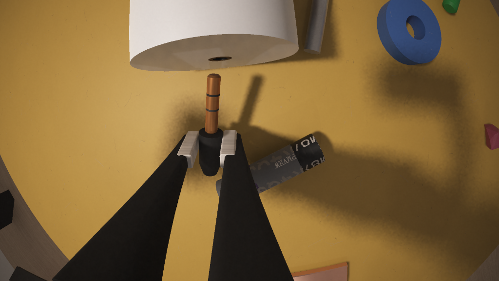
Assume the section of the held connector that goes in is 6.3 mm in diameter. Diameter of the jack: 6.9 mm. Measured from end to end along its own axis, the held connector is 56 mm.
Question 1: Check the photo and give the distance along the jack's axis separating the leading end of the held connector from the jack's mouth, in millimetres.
7 mm

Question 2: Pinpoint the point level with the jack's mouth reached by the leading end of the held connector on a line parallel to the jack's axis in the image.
(213, 59)

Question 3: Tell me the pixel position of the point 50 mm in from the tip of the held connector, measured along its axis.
(210, 164)

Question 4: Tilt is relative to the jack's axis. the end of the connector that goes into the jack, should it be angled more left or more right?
left

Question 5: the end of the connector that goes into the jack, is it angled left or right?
right

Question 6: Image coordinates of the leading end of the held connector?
(214, 74)

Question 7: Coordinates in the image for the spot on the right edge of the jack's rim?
(227, 58)

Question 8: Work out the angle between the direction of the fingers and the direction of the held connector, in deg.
92 deg

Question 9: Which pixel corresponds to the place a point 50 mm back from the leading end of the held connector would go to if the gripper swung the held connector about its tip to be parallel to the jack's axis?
(224, 178)

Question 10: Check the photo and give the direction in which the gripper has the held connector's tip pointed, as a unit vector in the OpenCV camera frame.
[0.11, -0.87, -0.48]

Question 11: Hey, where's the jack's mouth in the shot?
(220, 58)

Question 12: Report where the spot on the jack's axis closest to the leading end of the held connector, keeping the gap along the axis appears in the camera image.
(221, 73)

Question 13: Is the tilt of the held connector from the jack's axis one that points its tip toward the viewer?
Yes

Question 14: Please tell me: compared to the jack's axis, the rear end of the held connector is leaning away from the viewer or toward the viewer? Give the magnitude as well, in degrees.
Away, 19 deg

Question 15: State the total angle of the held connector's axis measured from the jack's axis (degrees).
21 deg
